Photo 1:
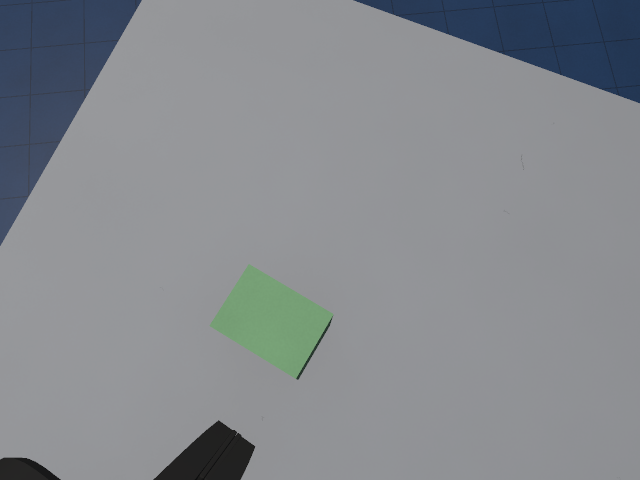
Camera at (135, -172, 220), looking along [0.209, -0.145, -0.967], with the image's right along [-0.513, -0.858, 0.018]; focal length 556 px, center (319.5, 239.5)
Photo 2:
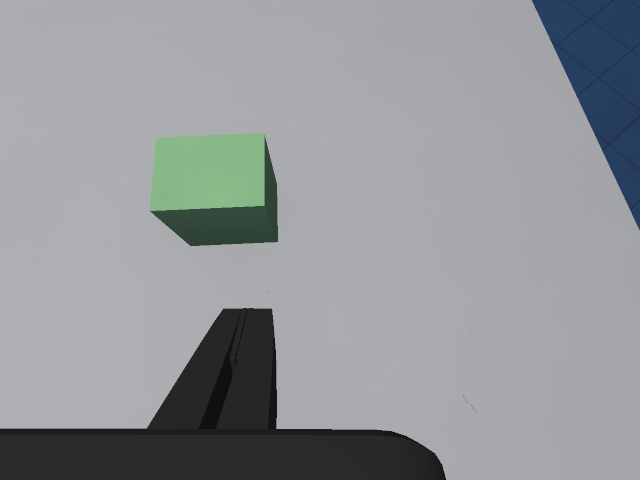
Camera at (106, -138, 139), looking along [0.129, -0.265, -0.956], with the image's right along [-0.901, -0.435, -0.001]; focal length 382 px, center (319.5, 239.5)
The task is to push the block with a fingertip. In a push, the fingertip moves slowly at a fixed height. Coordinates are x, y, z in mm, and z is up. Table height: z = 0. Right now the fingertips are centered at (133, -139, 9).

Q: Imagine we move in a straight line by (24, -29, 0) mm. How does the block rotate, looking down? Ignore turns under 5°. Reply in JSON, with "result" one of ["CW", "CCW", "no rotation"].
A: {"result": "no rotation"}

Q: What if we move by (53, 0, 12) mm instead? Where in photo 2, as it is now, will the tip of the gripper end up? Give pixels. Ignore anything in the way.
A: (97, 244)

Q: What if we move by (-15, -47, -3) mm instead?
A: (348, 222)

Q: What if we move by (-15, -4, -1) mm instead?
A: (295, 329)

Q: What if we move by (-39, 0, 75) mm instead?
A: (403, 396)
